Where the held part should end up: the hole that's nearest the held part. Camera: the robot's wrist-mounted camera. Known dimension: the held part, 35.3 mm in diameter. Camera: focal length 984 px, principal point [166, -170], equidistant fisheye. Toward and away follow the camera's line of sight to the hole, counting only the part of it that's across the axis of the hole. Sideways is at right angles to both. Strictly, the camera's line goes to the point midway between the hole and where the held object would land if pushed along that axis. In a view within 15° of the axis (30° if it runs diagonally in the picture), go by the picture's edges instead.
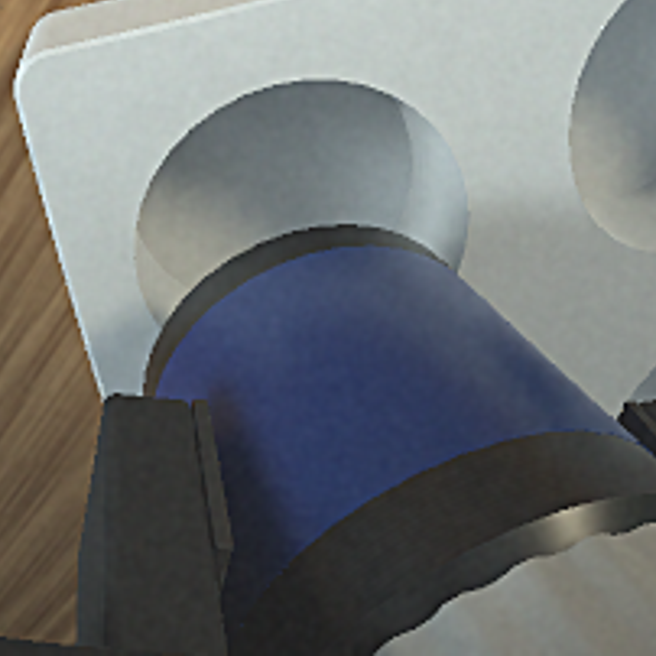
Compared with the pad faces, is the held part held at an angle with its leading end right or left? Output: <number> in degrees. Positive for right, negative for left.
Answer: -6
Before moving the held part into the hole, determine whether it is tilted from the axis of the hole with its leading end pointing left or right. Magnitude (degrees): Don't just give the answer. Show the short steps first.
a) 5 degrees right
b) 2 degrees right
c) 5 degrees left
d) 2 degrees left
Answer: Leading end at [309, 368]
30 mm back along its center line: [420, 546]
If it were straight, that would be at [385, 547]
The difference has a component of 31.4 px right
At about 12.93 px/mm, that's 31.4 / 12.93 = 2.4 mm
Its back end leans asin(2.4 / 30) = 5° that way, so its leading end points left
=> c
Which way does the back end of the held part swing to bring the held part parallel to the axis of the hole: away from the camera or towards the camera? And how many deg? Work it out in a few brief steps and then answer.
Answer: If it were straight, the held part would be seen about 33° from end-on
It's seen about 36° from end-on
Its back end leans 36 - 33 = 3° away from the camera, so its leading end points towards the camera
=> 3 degrees towards
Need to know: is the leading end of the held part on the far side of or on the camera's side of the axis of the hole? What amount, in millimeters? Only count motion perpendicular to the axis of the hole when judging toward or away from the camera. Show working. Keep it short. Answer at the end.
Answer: Leading end at [309, 368], hole at [306, 243]
Gap along the axis ≈ 9.1 mm
Pushed straight in, it lands at [293, 328]
Its miss has a component of 72.1 px away from the camera
Scale that way ≈ 7.7 px/mm
Offset = 72.1 / 7.7 = 9.4 mm
=> 9.4 mm to the far side
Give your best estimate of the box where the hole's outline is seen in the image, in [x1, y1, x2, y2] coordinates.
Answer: [135, 80, 468, 386]
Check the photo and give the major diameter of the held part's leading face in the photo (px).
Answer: 300
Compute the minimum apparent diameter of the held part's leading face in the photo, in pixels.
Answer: 231
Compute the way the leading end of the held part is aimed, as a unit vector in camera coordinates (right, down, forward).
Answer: [-0.17, -0.01, 0.99]
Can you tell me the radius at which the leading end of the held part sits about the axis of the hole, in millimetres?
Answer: 10.8
